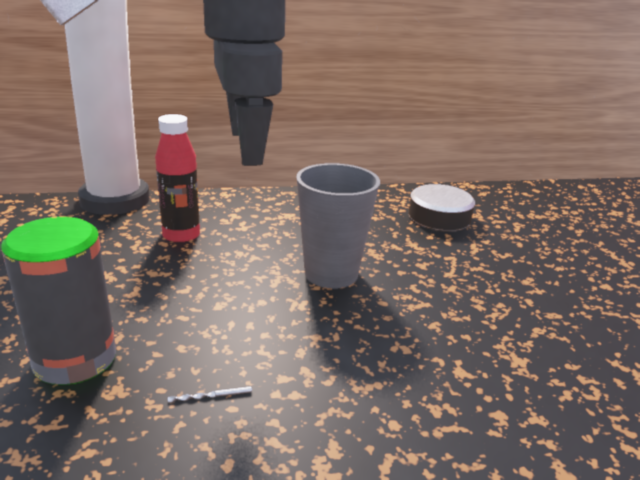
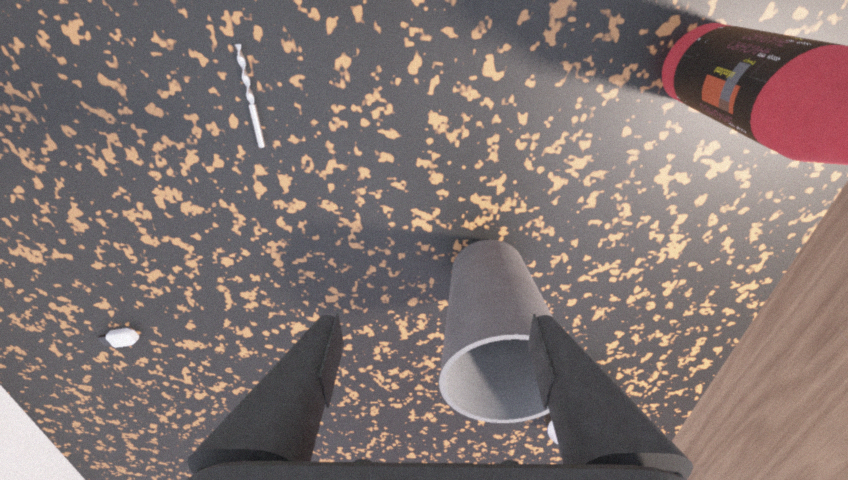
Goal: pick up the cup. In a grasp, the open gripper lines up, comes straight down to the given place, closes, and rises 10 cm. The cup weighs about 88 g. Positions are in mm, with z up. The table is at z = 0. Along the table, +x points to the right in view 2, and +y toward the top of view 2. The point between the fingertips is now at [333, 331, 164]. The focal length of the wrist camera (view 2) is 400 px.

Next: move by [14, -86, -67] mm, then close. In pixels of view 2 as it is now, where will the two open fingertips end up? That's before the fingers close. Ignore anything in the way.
[398, 346] and [510, 346]

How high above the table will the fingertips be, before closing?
97 mm

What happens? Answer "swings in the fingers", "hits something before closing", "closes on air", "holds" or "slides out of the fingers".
holds

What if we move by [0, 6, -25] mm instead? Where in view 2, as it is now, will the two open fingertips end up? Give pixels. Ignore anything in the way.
[351, 275] and [520, 275]

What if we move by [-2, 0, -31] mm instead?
[349, 276] and [510, 276]

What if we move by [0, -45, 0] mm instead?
[353, 400] and [515, 401]

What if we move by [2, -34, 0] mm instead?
[355, 385] and [523, 386]
